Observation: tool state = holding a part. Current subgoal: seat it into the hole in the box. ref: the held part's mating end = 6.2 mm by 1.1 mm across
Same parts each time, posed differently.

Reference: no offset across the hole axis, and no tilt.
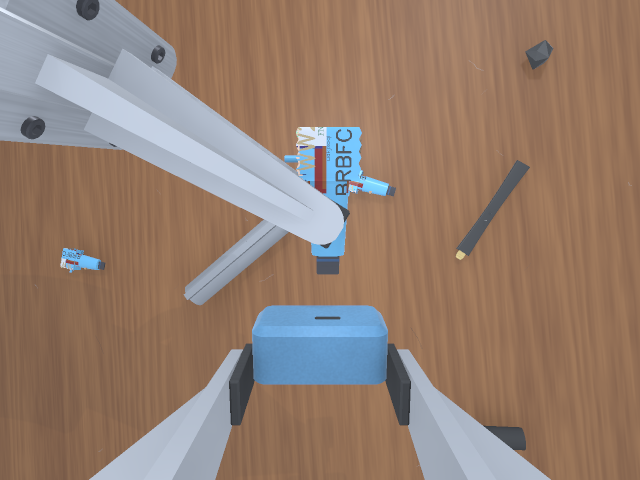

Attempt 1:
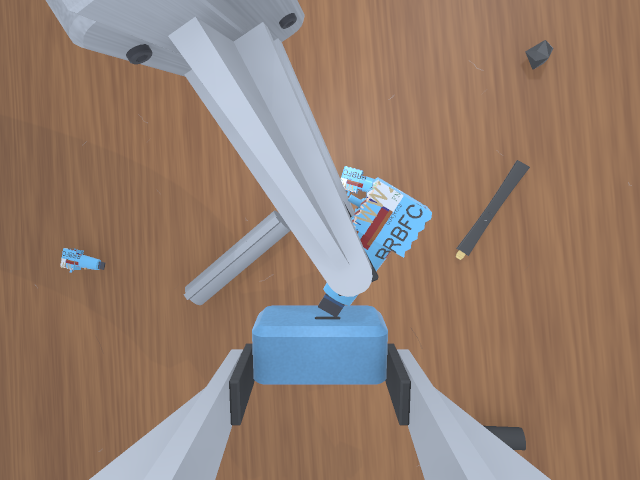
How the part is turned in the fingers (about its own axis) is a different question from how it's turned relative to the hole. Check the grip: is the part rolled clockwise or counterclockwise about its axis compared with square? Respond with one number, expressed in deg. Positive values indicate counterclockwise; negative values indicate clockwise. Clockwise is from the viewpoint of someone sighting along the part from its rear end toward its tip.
0
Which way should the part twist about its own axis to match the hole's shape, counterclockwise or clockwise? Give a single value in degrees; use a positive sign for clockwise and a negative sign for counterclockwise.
-4
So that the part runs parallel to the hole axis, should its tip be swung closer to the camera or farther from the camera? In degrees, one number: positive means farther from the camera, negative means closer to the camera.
-8
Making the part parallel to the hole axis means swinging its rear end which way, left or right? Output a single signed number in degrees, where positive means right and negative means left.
-30
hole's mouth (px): (327, 317)
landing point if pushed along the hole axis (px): (327, 318)

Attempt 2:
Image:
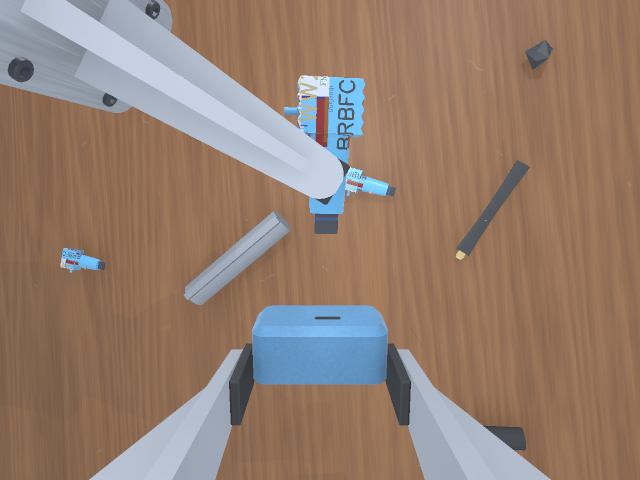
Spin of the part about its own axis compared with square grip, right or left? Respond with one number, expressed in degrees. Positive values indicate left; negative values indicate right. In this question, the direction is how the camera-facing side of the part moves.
-5
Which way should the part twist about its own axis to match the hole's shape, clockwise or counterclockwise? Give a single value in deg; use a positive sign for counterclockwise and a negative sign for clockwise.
-5
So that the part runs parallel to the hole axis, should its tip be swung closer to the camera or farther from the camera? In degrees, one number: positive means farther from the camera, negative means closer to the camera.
2
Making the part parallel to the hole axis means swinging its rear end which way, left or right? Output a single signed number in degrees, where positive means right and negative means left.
-1
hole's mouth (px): (327, 317)
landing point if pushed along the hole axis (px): (325, 319)

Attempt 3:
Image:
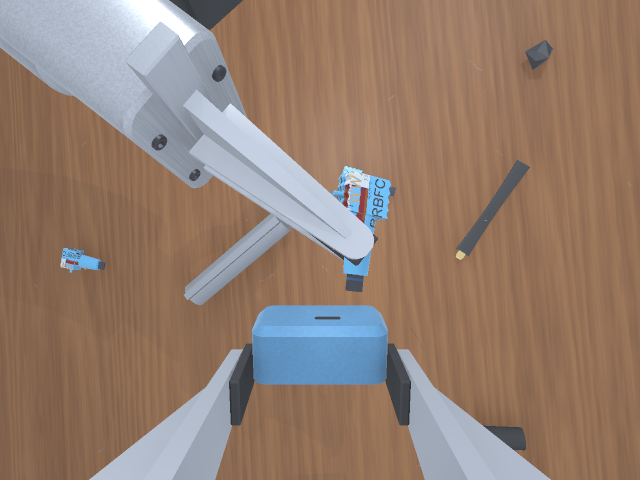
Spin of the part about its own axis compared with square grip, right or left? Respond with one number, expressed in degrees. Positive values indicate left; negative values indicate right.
-26
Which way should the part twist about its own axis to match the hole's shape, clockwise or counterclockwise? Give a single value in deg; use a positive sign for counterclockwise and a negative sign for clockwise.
-26
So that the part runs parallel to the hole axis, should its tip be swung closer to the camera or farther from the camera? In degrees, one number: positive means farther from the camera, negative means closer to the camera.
18
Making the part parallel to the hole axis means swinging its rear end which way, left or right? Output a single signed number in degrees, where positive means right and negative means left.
-5
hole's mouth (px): (327, 317)
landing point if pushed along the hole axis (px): (353, 295)

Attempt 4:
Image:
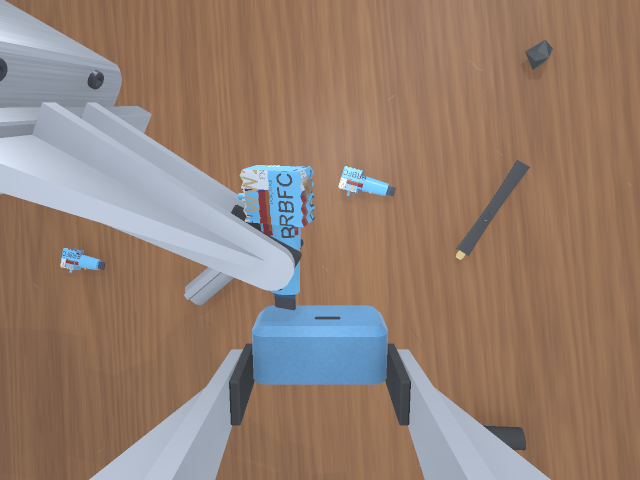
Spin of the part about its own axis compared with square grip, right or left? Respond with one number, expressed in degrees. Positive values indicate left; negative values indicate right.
21
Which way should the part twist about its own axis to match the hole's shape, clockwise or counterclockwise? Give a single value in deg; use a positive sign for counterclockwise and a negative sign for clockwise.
21
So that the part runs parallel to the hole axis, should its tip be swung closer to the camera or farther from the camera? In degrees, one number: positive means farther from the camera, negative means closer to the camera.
-9
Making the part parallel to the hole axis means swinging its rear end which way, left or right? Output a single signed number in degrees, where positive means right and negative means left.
2
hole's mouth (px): (327, 317)
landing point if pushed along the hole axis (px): (285, 319)

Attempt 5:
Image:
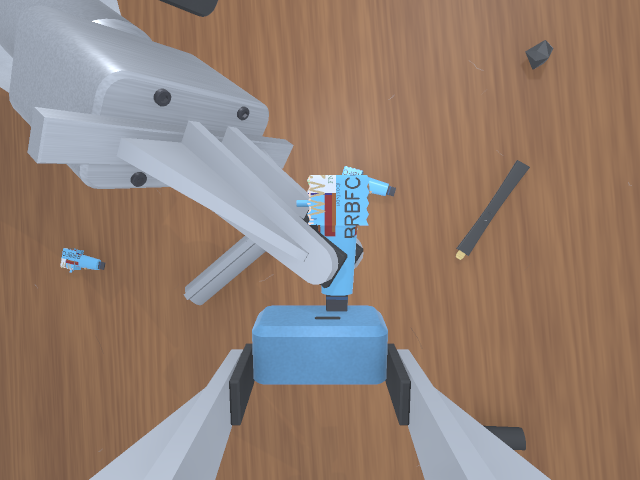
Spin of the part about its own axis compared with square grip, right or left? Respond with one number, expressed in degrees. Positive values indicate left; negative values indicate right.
-30
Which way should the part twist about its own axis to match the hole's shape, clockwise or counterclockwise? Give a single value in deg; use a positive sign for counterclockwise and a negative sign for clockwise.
2
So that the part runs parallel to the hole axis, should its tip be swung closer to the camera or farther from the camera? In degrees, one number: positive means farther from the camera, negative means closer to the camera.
1
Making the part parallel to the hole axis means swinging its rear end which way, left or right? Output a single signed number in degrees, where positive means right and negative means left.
0
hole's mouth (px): (327, 317)
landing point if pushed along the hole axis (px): (336, 314)

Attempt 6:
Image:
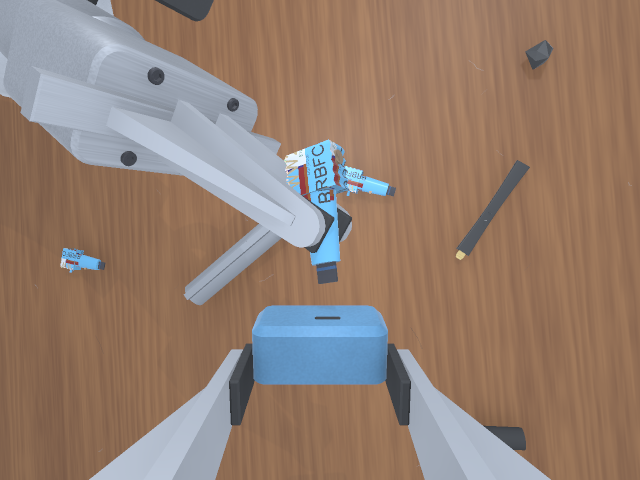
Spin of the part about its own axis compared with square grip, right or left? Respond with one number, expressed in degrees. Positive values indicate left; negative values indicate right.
3
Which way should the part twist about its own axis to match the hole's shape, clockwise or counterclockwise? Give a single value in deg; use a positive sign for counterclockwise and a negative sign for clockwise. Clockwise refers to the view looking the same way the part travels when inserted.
32
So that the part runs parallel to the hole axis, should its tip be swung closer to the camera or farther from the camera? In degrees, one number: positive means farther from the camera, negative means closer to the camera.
21
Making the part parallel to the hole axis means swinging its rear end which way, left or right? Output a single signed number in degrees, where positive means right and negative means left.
7
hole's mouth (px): (327, 317)
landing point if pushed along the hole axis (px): (327, 318)

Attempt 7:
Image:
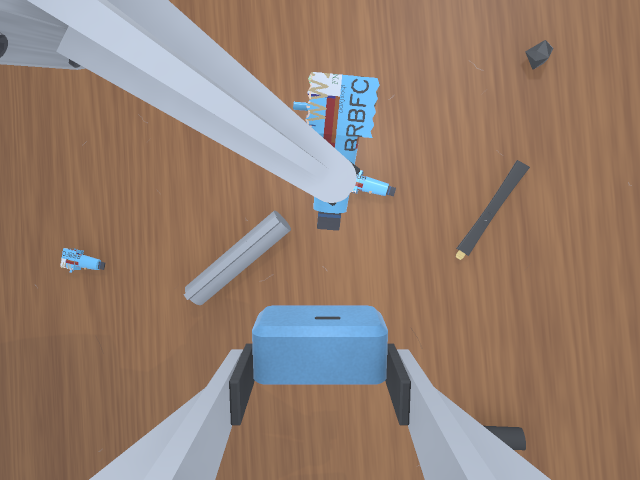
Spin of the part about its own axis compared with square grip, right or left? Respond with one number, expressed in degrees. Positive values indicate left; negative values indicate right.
9
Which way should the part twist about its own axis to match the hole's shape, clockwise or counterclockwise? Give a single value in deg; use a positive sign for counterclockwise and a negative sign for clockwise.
-1
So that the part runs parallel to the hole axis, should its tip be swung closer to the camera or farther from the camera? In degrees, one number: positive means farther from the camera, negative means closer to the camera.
-10
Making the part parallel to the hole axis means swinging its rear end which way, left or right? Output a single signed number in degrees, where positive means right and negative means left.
-5
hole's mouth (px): (327, 317)
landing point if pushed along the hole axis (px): (327, 316)
